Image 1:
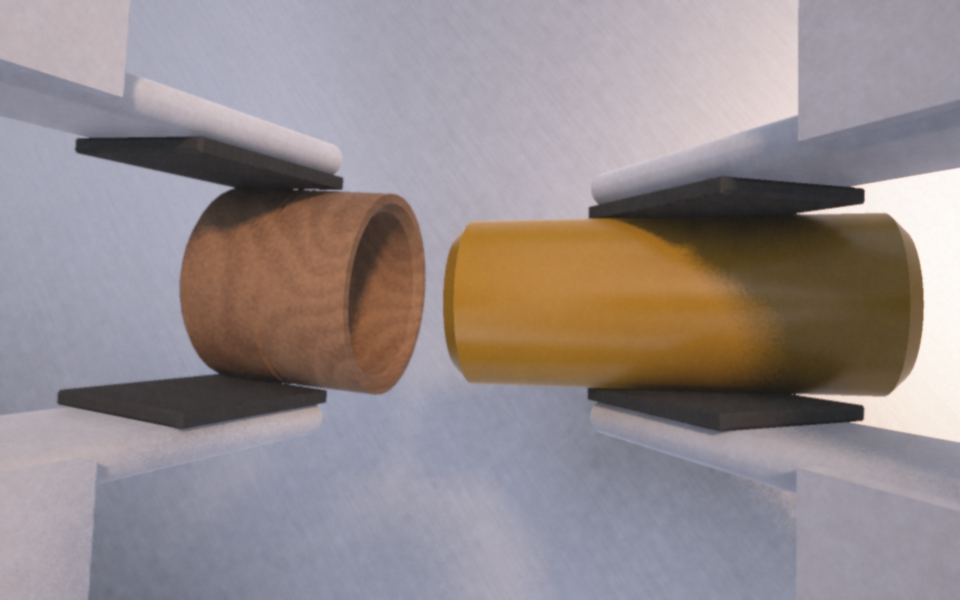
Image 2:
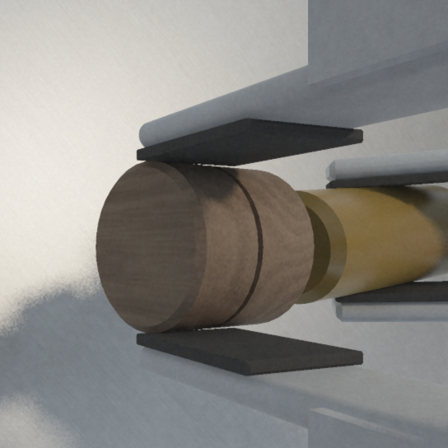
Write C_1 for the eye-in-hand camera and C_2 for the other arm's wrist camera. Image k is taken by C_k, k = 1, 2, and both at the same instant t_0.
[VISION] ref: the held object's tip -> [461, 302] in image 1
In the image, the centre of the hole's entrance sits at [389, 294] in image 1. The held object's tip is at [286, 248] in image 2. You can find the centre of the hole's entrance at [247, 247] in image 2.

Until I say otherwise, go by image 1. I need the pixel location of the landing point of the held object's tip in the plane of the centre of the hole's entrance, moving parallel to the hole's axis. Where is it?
[389, 296]
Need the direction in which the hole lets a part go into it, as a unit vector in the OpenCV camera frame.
[-0.96, -0.08, 0.28]
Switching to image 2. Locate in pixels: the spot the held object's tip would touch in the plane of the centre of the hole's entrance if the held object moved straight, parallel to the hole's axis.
[247, 248]
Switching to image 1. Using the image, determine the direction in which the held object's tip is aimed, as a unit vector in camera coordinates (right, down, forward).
[-0.97, 0.00, 0.23]
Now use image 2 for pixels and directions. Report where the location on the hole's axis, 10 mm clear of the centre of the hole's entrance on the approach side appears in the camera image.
[282, 247]
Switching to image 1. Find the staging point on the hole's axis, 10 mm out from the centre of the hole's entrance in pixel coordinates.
[454, 300]
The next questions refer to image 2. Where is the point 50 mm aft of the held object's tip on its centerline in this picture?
[415, 232]
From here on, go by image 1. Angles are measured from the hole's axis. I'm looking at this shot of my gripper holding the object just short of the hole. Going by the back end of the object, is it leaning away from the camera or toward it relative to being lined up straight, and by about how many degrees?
Away from the camera, 3°
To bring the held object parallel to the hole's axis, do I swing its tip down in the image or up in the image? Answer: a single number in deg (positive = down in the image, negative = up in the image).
-4
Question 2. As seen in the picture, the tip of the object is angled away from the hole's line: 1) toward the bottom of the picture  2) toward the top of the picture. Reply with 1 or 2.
1
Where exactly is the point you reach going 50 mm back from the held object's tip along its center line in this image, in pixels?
[842, 304]
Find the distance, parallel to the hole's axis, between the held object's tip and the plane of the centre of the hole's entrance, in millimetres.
11 mm
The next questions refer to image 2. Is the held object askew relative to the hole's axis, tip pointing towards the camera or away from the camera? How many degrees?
towards, 3°
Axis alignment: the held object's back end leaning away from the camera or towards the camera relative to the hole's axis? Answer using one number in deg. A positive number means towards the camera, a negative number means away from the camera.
-3
